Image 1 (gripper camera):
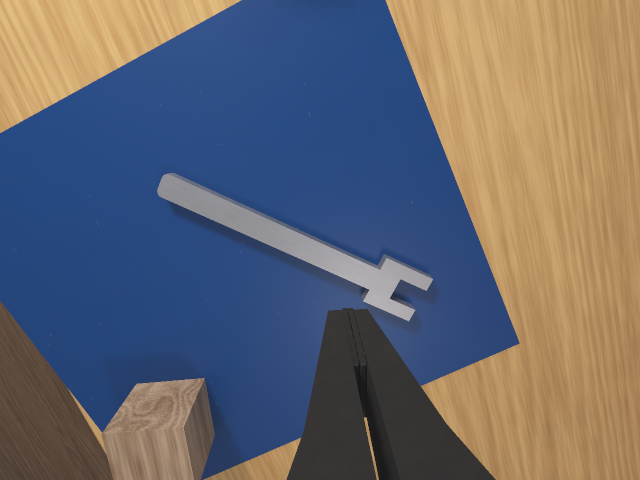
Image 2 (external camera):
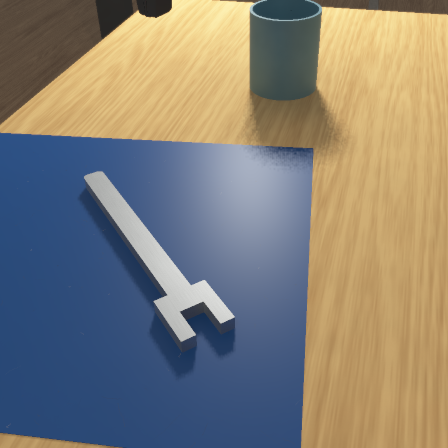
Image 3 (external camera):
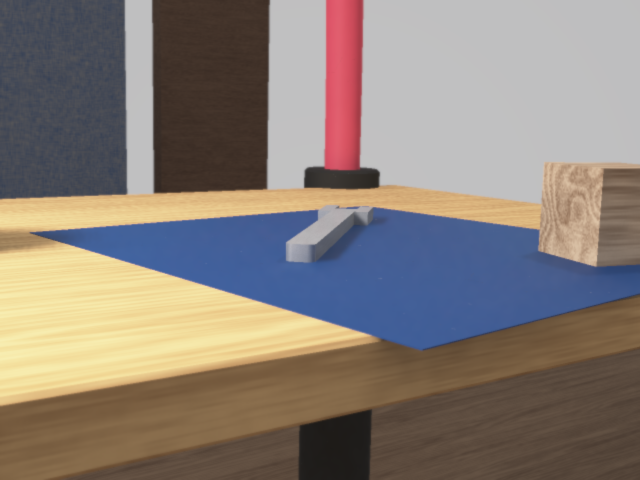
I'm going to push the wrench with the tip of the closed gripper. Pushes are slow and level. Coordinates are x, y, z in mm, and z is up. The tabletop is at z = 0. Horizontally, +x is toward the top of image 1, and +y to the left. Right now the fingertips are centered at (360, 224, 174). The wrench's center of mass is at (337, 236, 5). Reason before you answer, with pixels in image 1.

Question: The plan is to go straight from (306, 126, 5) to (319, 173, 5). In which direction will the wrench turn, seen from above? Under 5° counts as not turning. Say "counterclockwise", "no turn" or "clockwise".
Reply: Center of mass: (308, 248)
Path: (451, 286) to (391, 270)
Looking along the push, its line passes 1 mm left of the center of mass.
That leaves almost no lever to turn it.
Answer: no turn
